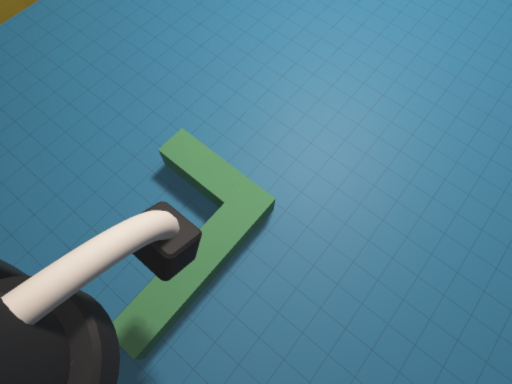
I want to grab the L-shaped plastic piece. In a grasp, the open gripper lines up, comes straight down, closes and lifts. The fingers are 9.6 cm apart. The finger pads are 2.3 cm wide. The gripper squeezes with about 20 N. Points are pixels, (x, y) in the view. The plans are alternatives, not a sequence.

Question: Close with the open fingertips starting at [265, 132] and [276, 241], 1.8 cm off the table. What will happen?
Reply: A finger catches its edge, and pushes it aside.

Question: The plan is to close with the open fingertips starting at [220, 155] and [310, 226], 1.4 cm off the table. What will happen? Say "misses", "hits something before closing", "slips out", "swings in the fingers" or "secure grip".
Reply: hits something before closing

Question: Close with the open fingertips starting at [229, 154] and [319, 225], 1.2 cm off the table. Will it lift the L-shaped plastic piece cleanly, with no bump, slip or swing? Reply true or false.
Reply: false
